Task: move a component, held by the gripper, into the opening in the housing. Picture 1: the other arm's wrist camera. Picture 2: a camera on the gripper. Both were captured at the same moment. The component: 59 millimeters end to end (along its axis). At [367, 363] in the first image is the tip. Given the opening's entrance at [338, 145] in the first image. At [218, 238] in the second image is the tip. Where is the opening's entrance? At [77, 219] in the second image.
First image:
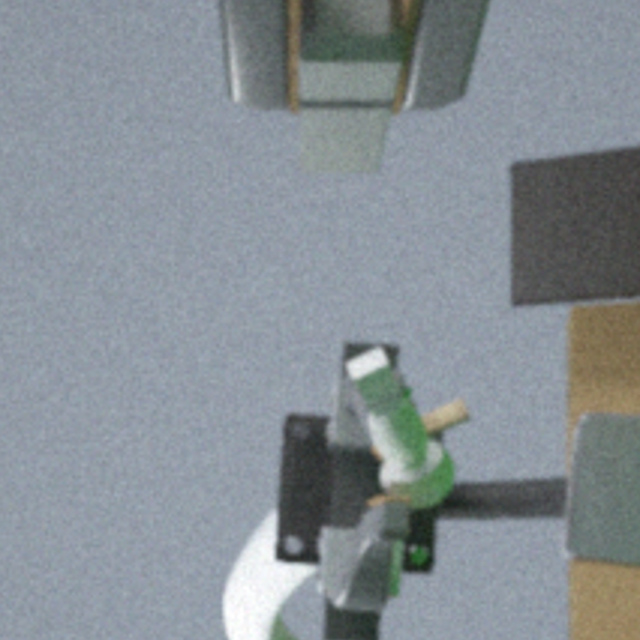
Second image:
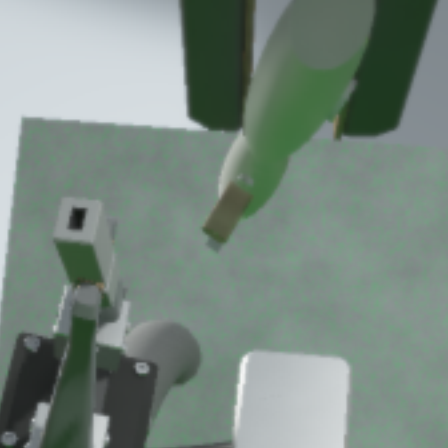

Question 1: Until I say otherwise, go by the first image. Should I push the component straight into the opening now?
No. Tilt the component's back end 19 degrees to the left and 10 degrees further from the camera, pivoting on its tip. Twist it 22 degrees anticlockwise, as seen from its back end. Shift the component 9 mm to the left and 27 mm further from the camera. Then push it straight in.

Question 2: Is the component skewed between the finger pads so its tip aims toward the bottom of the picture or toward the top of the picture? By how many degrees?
Up, 12 degrees

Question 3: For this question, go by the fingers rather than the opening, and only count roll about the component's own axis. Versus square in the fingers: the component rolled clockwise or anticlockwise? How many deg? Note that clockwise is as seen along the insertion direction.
Clockwise, 28 degrees
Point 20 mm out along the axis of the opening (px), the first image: [331, 213]
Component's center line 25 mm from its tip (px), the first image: [398, 430]
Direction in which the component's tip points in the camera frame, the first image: [-0.29, -0.28, -0.91]
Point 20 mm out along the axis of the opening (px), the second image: [50, 134]
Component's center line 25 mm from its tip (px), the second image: [249, 178]
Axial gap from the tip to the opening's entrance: 4 mm
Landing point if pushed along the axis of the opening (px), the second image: [218, 251]
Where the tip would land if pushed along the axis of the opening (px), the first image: [369, 356]

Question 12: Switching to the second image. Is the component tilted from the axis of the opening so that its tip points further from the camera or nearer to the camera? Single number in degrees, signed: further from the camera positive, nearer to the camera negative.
21

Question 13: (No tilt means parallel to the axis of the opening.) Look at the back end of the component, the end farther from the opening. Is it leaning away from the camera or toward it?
Toward it

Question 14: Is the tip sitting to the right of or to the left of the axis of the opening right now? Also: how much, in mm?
Right, 26 mm

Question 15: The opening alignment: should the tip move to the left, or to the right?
Left
